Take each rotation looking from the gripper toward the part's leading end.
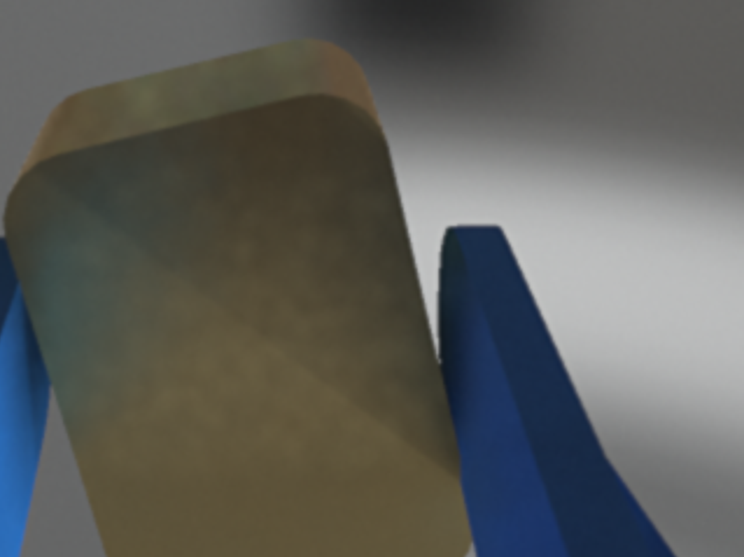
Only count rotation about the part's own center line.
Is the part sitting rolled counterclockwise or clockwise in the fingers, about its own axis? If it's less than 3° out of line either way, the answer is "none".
Counterclockwise
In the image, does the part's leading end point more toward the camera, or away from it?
Away
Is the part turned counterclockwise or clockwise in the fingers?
Counterclockwise
